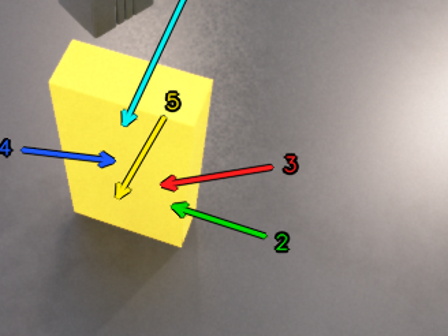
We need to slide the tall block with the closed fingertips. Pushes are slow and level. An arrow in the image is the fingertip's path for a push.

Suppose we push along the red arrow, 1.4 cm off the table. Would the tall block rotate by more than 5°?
Yes.
